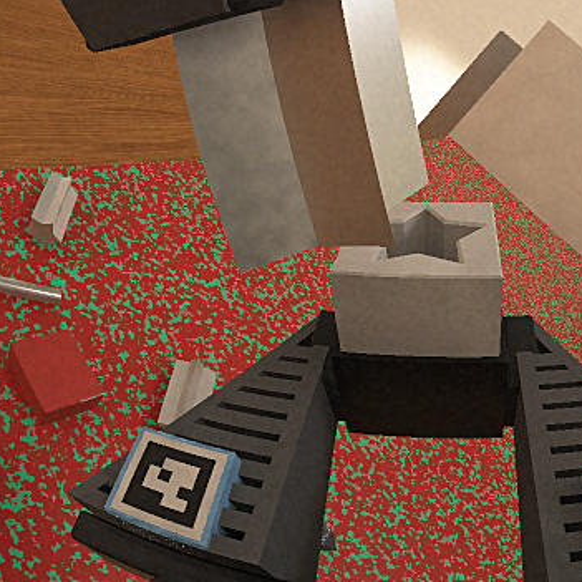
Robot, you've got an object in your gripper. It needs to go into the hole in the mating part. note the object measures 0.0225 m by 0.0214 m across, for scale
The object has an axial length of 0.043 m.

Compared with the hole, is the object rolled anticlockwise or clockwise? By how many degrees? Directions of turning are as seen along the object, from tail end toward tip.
10° anticlockwise

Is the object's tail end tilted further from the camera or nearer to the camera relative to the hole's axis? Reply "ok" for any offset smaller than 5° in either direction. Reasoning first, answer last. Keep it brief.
If it were straight, the object would be seen about 65° from end-on
It's seen about 68° from end-on
Its tail end leans 68 - 65 = 3° further from the camera, so its tip points nearer to the camera
Answer: ok

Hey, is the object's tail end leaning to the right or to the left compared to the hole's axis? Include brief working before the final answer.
Tip at (325, 216)
10 mm back along its center line: (300, 122)
If it were straight, that would be at (317, 121)
The difference has a component of 17.3 px to the left
At about 10.1 px/mm, that's 17.3 / 10.1 = 1.7 mm
Its tail end leans asin(1.7 / 10) = 10° that way, so its tip points to the right
Answer: Left

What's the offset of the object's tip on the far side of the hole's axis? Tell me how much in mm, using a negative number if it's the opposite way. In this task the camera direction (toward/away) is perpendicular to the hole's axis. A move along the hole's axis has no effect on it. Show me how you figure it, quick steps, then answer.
Tip at (325, 216), hole at (421, 233)
Gap along the axis ≈ 21.1 mm
Pushed straight in, it lands at (347, 368)
Its miss has a component of 127.3 px nearer to the camera
Scale that way ≈ 3.6 px/mm
Offset = 127.3 / 3.6 = 35.4 mm
Answer: -35.4

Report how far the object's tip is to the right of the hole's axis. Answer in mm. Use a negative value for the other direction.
-12.5

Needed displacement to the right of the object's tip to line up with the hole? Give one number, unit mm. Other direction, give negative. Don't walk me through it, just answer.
12.5
